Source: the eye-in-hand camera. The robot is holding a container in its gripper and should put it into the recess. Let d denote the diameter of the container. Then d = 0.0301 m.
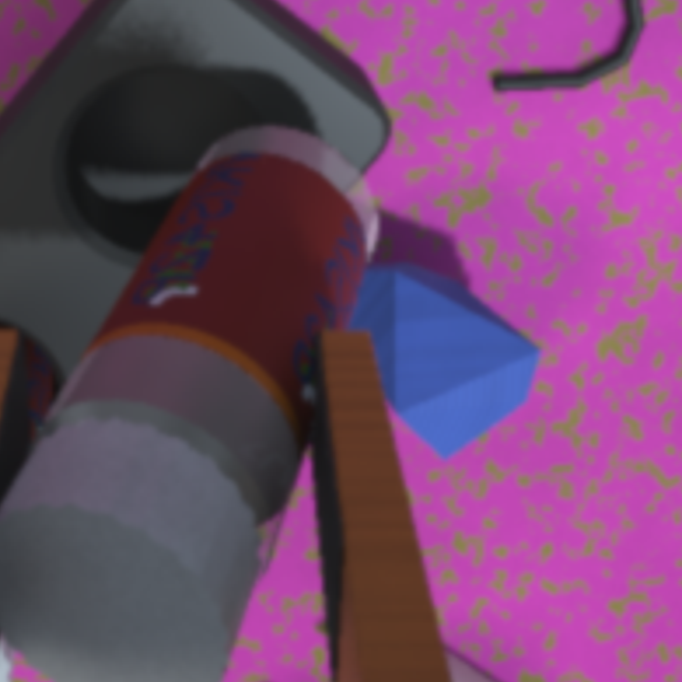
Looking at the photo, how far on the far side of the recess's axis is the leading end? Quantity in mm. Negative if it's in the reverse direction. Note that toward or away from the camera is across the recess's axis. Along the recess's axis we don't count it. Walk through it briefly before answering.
Leading end at (286, 203), recess at (163, 170)
Gap along the axis ≈ 12.9 mm
Pushed straight in, it lands at (277, 170)
Its miss has a component of 18.8 px away from the camera
Scale that way ≈ 5.51 px/mm
Offset = 18.8 / 5.51 = 3.4 mm
So: 3.4
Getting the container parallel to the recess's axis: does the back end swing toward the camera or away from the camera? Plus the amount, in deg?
Toward, 6°
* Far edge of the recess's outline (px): (179, 260)
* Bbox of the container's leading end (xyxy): [209, 131, 367, 272]
